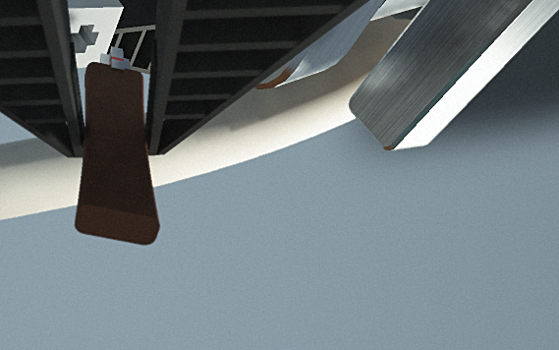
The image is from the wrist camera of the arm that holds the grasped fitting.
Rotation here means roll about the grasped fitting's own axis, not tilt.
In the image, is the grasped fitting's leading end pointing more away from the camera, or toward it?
Away

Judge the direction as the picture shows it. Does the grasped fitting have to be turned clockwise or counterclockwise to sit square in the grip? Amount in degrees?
15° counterclockwise

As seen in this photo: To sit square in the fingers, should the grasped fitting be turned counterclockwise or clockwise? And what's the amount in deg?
15° counterclockwise

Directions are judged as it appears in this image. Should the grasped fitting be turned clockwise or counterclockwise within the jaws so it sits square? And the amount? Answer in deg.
15° counterclockwise
